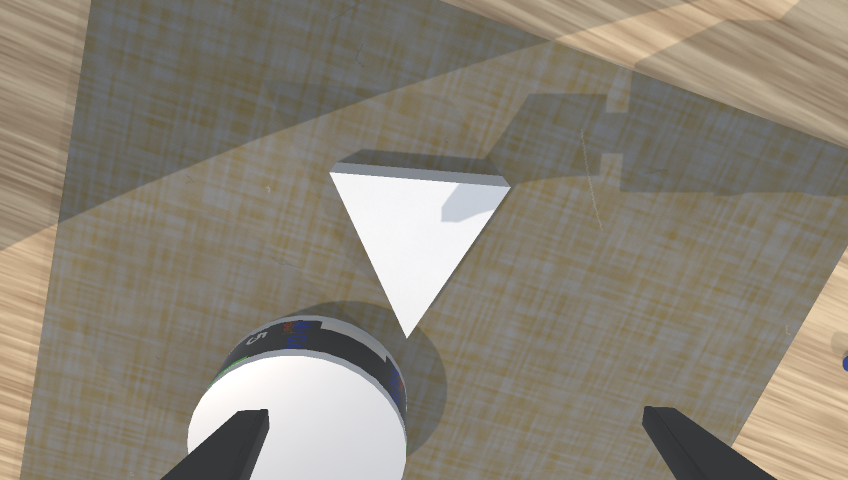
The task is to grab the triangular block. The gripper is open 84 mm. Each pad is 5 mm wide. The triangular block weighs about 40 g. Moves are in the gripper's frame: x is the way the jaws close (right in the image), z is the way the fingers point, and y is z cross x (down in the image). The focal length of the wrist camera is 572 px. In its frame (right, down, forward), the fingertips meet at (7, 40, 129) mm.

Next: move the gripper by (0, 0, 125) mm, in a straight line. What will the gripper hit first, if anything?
The table

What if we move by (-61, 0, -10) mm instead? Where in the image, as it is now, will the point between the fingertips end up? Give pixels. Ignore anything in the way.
(163, 448)

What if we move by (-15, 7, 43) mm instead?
(396, 351)
